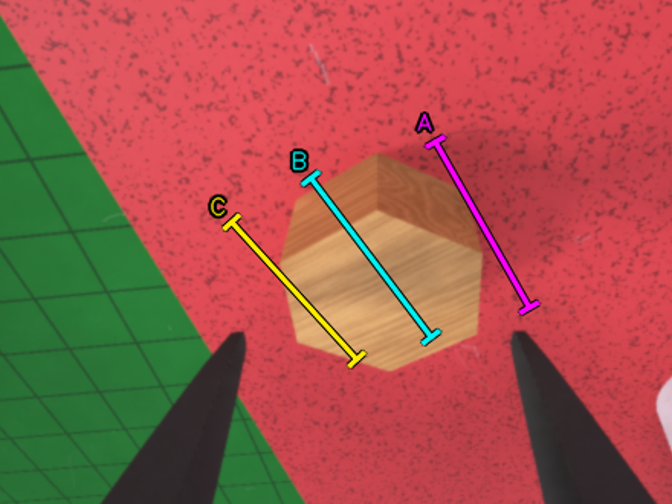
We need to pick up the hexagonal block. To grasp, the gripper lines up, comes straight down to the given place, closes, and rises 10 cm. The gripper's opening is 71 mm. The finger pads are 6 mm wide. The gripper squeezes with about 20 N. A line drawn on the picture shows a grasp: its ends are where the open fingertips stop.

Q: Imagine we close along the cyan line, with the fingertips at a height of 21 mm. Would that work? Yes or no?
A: Yes
